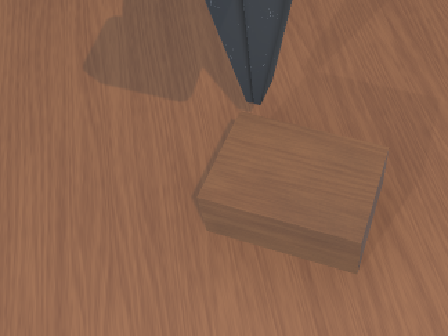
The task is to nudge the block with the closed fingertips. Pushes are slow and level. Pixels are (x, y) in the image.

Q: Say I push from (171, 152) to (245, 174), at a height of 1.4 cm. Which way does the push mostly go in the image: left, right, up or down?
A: right

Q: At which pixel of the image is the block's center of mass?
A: (296, 189)

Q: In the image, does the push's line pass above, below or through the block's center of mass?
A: Through it

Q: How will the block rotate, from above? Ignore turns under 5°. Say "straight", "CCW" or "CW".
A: straight
